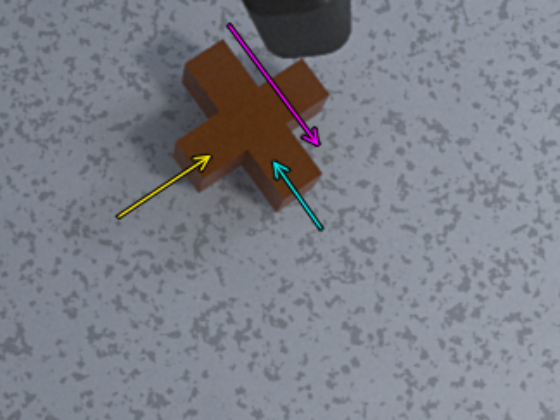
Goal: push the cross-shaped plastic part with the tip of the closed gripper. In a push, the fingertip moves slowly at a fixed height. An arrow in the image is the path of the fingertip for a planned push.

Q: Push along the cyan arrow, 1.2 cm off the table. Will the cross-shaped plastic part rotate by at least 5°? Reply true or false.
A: false
